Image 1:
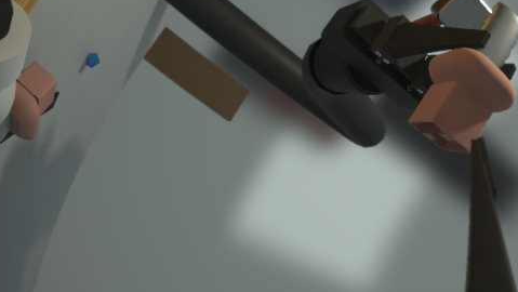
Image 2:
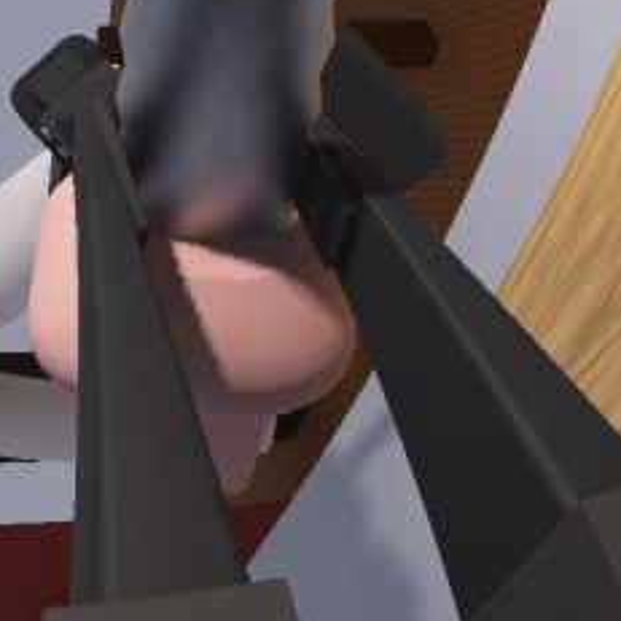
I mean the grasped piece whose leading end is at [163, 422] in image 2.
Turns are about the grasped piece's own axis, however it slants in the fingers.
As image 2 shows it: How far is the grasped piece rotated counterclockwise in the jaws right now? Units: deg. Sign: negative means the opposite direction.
-12
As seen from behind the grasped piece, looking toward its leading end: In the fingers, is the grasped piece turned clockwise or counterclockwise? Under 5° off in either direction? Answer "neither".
clockwise
